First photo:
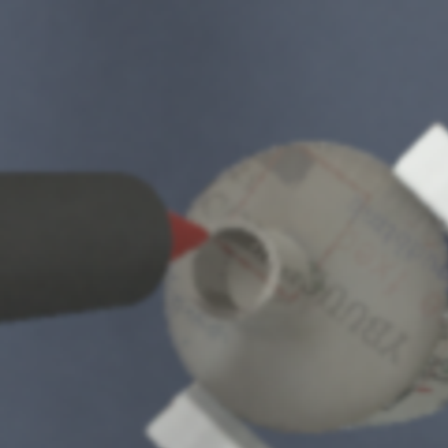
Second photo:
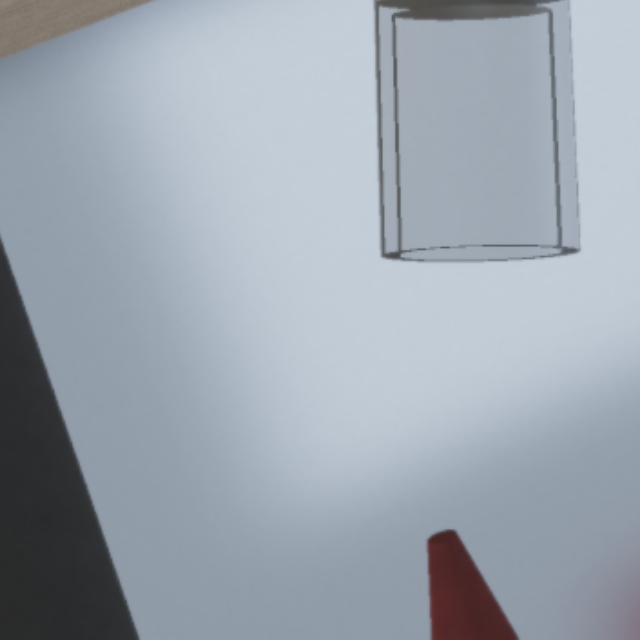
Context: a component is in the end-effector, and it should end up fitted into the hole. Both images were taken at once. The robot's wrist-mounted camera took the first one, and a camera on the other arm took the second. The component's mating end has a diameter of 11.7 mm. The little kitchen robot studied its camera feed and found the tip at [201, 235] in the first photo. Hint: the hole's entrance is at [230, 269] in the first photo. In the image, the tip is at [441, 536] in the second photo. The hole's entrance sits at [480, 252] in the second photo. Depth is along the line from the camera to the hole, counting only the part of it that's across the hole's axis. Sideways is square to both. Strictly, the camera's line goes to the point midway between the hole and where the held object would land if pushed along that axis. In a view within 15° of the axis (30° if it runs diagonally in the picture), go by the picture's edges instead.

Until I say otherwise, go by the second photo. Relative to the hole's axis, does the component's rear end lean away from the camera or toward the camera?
away
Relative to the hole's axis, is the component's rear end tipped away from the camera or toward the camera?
away
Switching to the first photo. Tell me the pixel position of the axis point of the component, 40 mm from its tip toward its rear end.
[11, 247]
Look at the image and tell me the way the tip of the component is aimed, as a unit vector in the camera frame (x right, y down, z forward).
[0.60, -0.20, 0.78]
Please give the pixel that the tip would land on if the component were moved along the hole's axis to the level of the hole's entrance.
[246, 250]
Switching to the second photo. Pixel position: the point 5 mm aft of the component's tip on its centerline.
[460, 601]
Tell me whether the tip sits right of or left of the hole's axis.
left
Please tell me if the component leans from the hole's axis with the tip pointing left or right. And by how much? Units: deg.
left, 14.7 degrees
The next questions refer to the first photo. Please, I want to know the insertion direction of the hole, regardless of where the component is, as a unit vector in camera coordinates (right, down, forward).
[0.40, -0.08, 0.91]
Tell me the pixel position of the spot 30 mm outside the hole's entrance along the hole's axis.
[161, 249]
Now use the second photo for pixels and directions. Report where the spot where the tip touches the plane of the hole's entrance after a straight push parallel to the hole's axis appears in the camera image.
[433, 254]
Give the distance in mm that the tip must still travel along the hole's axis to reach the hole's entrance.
21 mm
